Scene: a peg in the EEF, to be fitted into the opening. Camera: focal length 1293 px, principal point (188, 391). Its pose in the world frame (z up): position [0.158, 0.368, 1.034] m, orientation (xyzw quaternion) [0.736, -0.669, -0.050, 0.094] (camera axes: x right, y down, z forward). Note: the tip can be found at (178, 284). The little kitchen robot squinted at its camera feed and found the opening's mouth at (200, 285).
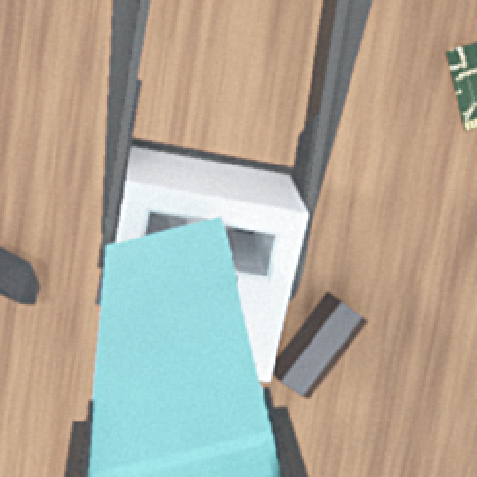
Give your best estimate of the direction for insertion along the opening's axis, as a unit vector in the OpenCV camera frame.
[-0.03, -0.38, 0.93]
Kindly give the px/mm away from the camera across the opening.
4.2
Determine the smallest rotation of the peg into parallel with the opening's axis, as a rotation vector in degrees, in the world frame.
[0, 0, 0]
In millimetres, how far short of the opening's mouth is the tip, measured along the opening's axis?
3 mm
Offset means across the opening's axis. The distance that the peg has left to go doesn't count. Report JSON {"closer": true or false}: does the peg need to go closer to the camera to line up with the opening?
{"closer": false}
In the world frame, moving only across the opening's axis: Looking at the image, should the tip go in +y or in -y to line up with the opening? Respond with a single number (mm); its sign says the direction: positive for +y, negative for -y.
-5
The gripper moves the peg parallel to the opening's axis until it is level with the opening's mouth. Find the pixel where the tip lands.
(178, 280)
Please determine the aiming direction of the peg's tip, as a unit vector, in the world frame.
[0.18, 0.00, -0.98]
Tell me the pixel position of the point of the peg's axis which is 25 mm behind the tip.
(181, 319)
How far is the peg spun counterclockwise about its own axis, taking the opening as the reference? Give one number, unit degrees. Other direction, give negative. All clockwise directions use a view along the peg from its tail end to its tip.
25
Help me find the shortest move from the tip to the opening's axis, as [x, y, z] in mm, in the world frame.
[-0.6, -5.3, -0.1]
